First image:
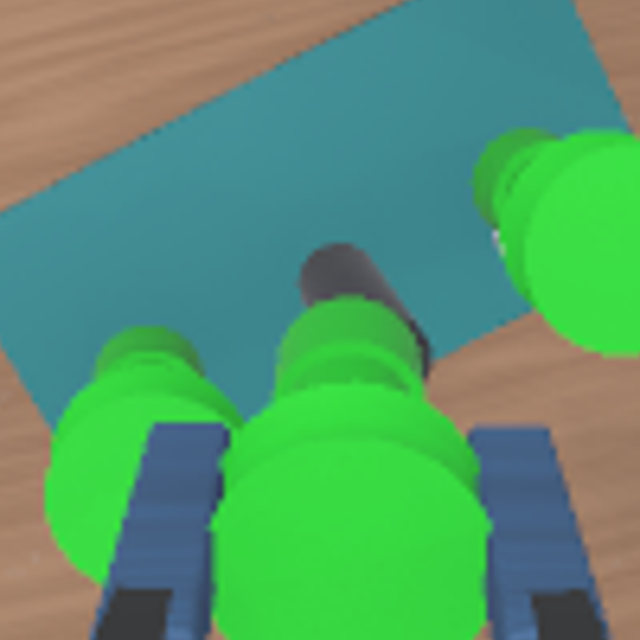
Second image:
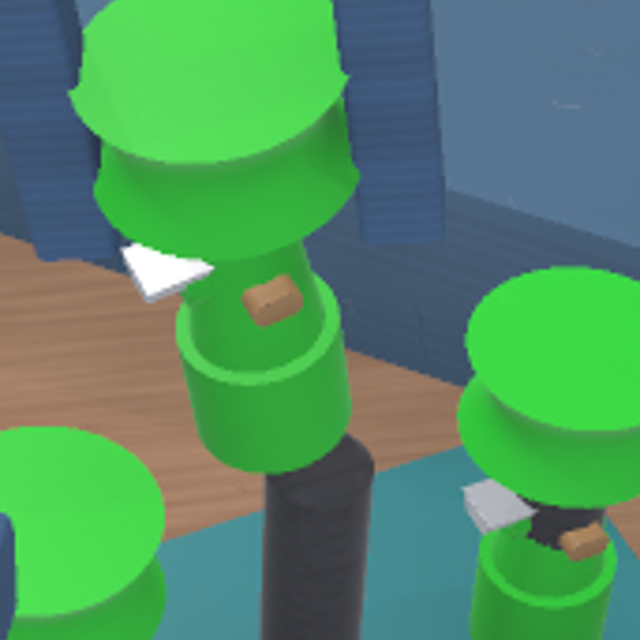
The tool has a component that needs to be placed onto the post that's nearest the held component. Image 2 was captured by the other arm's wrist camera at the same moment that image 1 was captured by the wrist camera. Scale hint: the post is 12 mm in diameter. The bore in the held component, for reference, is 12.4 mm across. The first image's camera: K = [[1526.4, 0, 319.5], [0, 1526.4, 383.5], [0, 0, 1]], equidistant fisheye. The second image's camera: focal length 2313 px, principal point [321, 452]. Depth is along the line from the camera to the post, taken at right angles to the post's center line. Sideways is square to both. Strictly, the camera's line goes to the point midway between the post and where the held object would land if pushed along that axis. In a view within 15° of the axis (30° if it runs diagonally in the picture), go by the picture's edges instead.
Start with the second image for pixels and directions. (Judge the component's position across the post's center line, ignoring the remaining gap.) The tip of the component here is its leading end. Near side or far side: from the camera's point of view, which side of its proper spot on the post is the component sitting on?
Far side
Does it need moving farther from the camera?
No.
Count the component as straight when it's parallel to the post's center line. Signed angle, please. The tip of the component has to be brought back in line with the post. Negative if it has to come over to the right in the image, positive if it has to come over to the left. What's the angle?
8°
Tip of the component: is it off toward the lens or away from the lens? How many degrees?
Away from the lens, 5°
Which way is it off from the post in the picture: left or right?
Left
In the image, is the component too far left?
Yes
